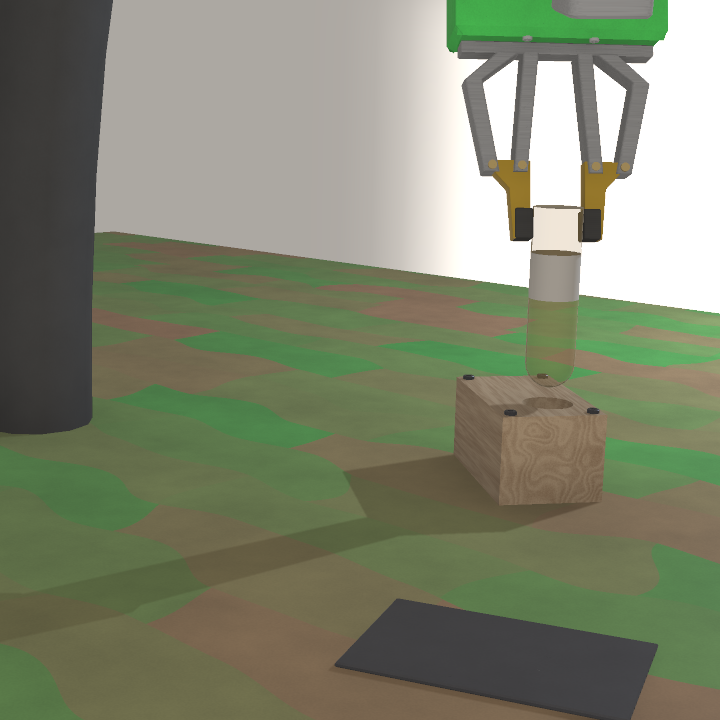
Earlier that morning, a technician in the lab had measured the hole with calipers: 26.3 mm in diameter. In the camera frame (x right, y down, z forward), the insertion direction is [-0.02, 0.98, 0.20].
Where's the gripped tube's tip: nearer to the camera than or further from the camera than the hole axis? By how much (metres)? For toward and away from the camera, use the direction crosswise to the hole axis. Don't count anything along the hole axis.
Can't tell exactly from this view: probably between 0.006 m nearer and 0.004 m further. A closer look or another angle would help.

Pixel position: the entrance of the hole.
(547, 403)

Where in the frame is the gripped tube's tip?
(548, 386)

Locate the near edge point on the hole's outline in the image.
(547, 409)

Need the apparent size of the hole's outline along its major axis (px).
51

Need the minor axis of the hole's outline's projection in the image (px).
12

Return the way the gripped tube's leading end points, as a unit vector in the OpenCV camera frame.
[-0.02, 0.98, 0.20]

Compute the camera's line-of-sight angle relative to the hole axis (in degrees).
77

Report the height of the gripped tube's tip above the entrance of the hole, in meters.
0.009

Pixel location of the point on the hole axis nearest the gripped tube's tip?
(548, 386)

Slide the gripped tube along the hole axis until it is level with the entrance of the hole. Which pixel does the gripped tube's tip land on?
(547, 403)

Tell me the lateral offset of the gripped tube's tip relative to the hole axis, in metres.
0.000
